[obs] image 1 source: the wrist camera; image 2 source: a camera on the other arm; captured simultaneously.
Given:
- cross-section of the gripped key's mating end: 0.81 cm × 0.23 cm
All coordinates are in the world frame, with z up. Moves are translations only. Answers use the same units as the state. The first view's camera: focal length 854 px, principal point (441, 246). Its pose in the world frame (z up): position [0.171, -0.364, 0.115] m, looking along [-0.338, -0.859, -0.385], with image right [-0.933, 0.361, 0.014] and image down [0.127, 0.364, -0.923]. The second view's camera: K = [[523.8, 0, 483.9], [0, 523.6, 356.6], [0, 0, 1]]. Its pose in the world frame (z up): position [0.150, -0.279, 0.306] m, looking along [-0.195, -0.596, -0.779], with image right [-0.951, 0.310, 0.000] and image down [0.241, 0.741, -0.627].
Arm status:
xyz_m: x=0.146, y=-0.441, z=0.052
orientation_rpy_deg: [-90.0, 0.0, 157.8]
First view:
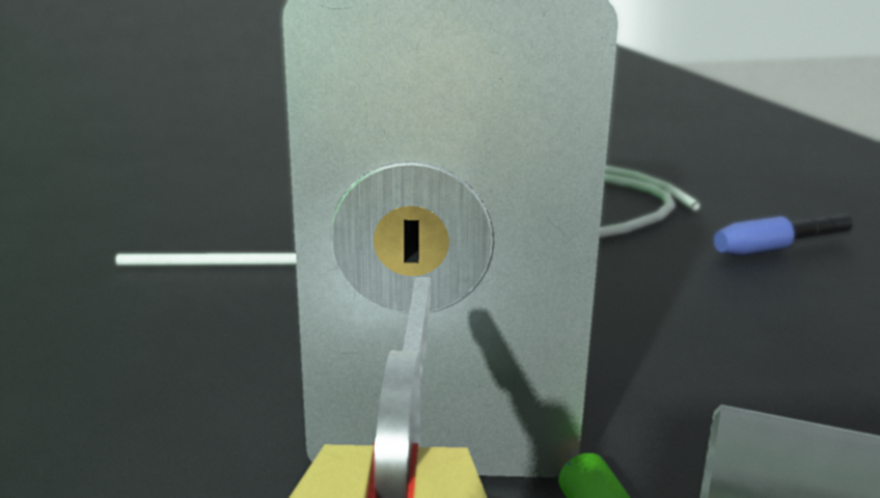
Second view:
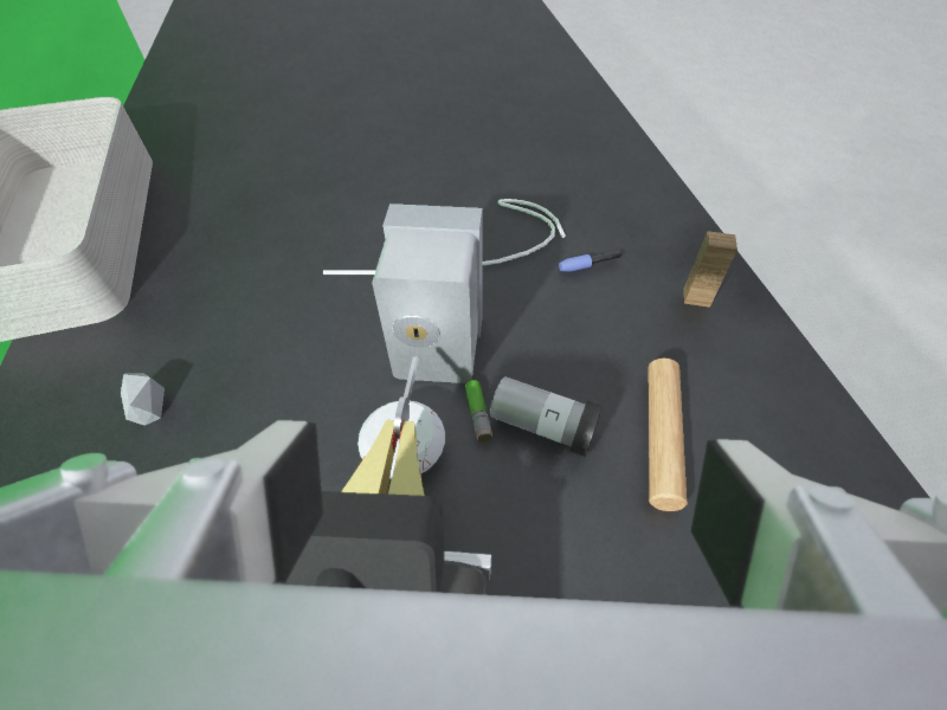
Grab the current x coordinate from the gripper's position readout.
0.146

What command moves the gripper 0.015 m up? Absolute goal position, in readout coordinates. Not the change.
x=0.146, y=-0.441, z=0.067

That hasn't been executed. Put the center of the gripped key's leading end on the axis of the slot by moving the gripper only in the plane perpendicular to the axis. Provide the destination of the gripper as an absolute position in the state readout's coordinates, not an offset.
x=0.149, y=-0.442, z=0.053
